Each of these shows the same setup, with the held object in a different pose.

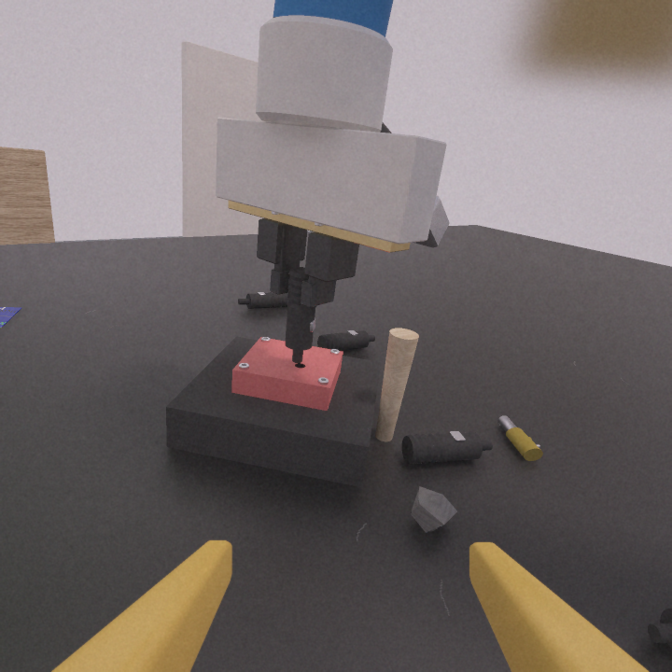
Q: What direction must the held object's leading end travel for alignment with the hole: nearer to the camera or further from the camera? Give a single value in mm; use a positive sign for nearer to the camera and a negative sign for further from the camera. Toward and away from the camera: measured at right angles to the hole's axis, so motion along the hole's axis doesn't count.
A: -2.4
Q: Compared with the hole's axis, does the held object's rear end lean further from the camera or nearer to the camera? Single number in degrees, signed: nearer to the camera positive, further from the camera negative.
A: -0.2
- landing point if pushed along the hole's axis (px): [296, 366]
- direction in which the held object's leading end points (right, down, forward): [-0.11, 0.92, 0.38]
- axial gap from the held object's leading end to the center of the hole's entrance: 4.4 mm

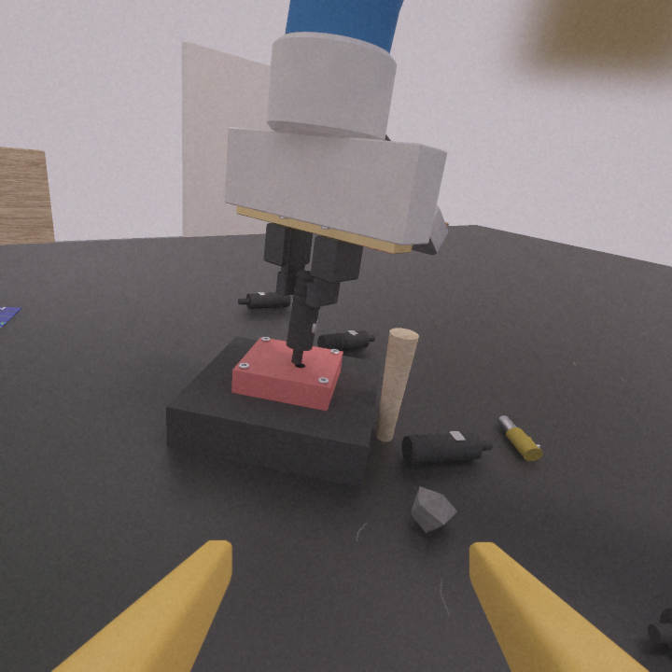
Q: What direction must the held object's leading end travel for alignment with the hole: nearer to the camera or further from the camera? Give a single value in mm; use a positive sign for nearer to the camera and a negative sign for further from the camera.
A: 2.2
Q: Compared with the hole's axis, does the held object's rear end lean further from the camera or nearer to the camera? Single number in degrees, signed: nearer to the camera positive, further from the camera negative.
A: -5.8
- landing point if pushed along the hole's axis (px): [296, 363]
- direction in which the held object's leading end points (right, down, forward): [-0.18, 0.94, 0.28]
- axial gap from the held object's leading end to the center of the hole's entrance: 0.9 mm

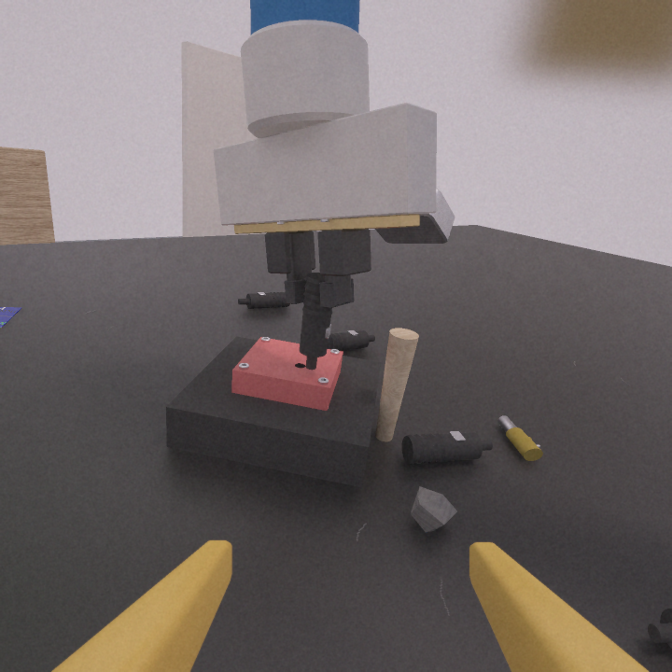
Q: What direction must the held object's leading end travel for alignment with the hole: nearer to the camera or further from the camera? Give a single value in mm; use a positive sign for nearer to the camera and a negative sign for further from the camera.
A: -8.5
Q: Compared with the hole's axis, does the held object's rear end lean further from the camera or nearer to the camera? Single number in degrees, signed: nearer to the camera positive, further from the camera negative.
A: 0.2
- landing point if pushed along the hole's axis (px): [310, 372]
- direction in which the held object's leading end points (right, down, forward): [-0.12, 0.92, 0.38]
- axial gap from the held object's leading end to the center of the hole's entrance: 3.7 mm

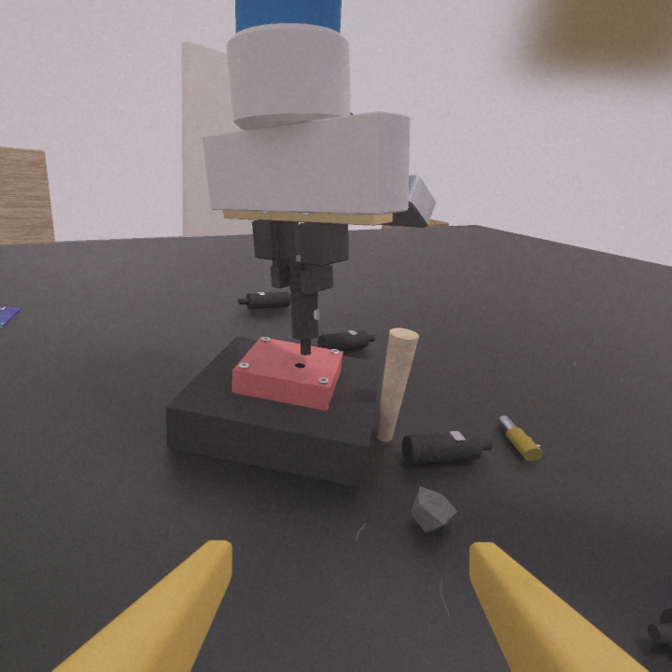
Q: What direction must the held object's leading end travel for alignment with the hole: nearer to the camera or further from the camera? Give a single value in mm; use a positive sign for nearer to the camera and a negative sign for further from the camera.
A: 3.3
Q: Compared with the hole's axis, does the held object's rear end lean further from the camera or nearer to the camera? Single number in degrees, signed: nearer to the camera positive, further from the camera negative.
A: -14.1
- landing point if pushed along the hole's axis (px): [304, 363]
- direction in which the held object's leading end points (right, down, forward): [0.02, 0.99, 0.15]
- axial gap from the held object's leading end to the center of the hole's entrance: 7.1 mm

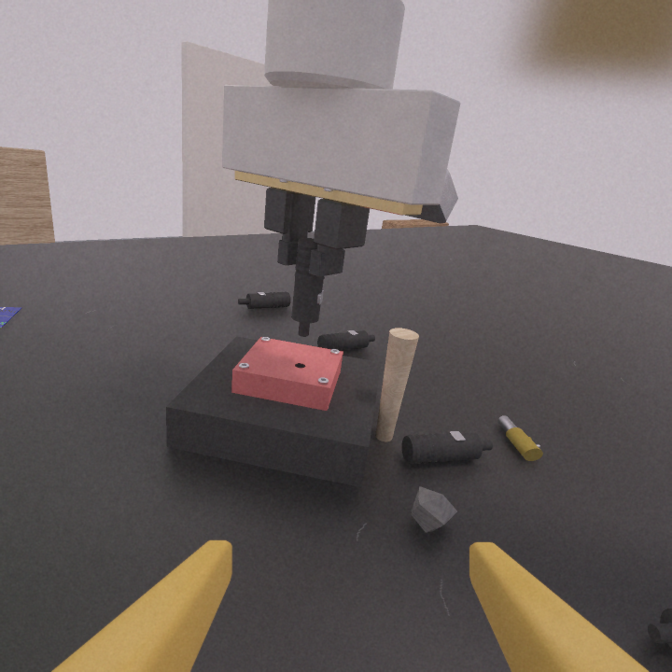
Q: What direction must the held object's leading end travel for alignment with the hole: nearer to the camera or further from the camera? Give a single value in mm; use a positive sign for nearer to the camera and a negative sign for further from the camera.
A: 0.0
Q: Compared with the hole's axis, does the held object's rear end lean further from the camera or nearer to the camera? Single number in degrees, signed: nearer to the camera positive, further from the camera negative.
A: 0.0
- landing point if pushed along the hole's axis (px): [300, 365]
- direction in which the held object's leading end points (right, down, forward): [-0.12, 0.92, 0.38]
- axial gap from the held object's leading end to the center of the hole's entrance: 22.5 mm
